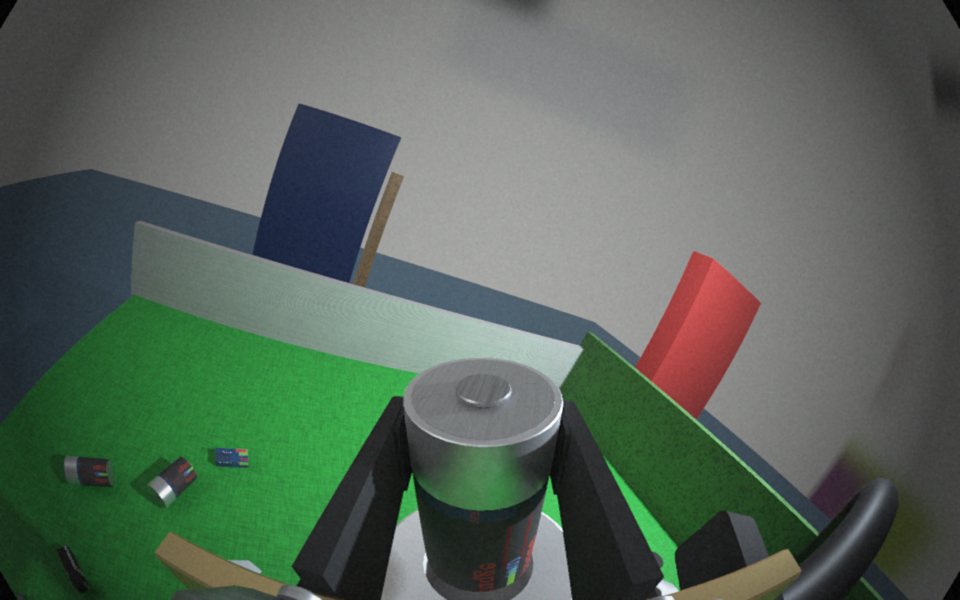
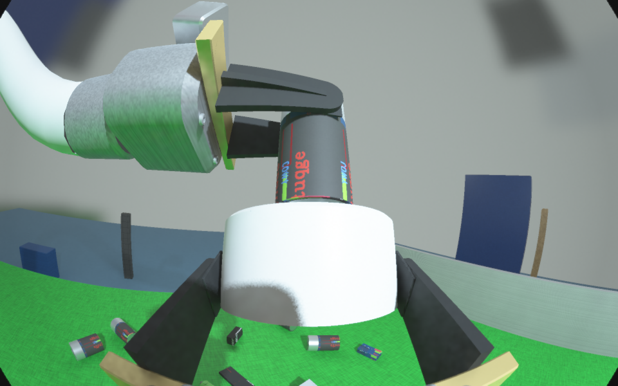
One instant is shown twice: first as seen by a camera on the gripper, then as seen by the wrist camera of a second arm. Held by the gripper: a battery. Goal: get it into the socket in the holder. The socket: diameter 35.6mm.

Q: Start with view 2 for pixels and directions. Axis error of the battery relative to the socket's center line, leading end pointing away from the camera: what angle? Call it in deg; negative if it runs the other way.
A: 0
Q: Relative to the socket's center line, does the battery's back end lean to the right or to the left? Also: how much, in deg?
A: 0°
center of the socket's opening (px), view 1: (478, 561)
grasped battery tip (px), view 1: (478, 548)
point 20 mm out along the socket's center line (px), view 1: (479, 529)
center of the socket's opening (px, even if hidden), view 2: (311, 227)
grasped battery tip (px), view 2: (314, 210)
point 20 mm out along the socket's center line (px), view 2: (311, 182)
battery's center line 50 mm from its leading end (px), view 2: (312, 117)
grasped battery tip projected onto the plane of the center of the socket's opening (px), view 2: (314, 227)
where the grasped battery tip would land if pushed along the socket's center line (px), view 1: (478, 558)
